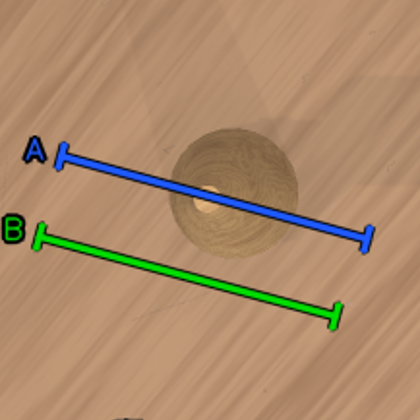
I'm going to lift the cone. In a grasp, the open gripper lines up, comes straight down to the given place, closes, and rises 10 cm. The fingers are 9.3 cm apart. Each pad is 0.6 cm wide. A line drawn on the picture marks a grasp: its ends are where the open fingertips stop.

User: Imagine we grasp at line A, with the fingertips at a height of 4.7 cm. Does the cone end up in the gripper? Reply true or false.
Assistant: true
